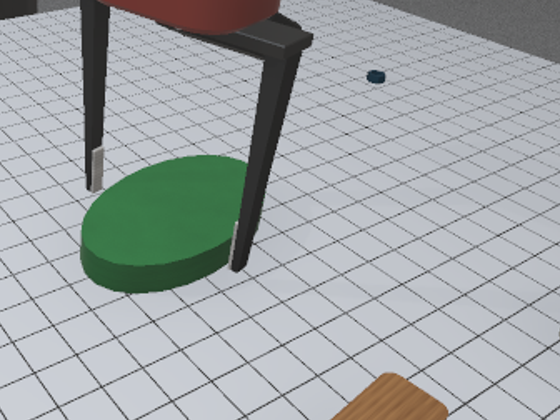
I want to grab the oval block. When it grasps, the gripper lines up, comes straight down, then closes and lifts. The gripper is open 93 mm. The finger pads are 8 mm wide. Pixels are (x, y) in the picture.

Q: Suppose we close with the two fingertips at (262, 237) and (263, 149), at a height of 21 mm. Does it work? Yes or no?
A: No
